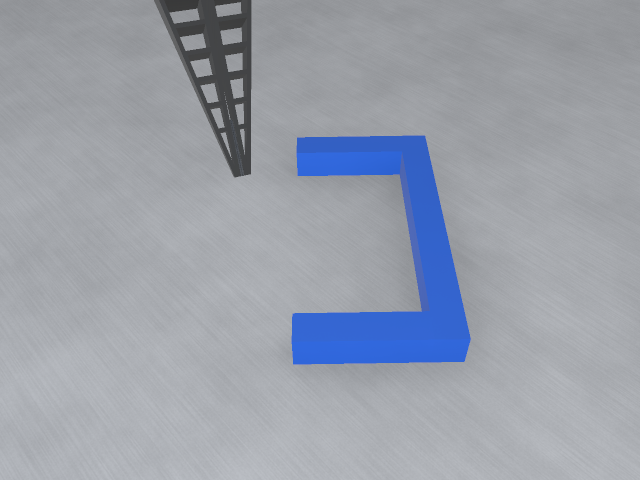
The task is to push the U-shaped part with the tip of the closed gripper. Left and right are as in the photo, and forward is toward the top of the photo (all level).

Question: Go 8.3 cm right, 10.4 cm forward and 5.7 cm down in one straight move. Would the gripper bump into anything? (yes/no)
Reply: yes
